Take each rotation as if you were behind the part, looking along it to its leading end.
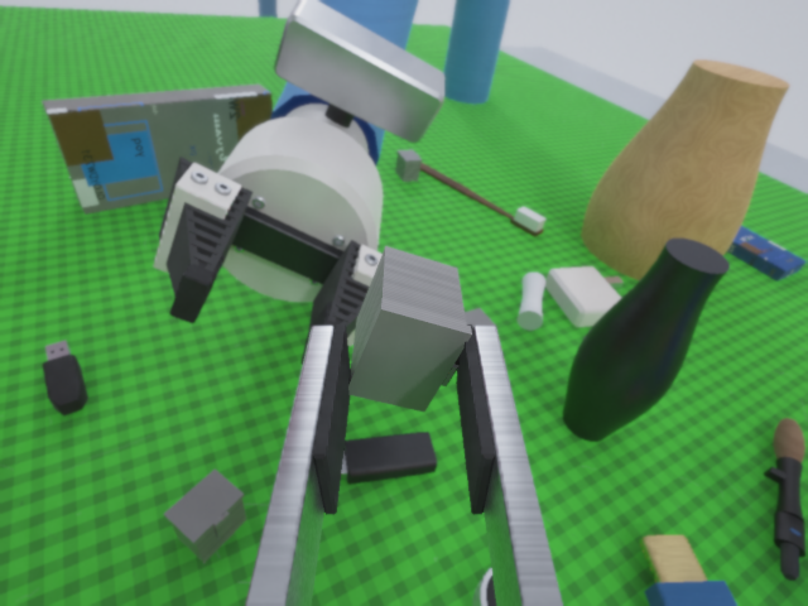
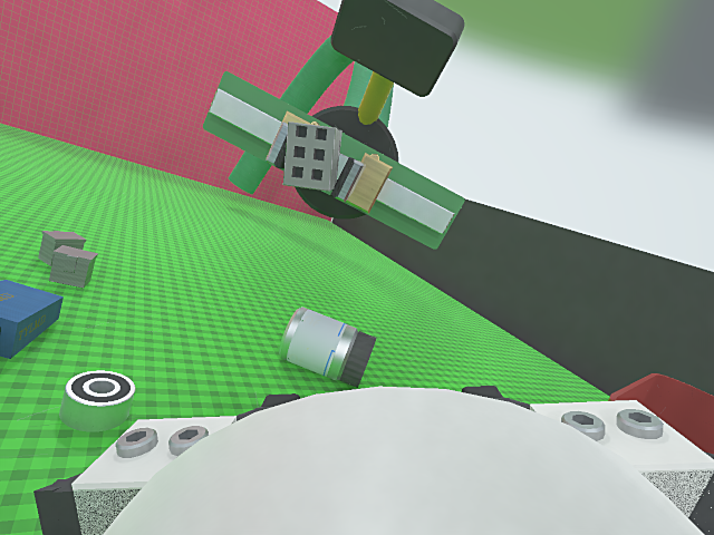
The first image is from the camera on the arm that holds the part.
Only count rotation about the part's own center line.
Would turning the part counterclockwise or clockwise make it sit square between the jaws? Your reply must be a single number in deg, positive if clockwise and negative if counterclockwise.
-20
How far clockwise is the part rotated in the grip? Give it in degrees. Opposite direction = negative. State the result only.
+20
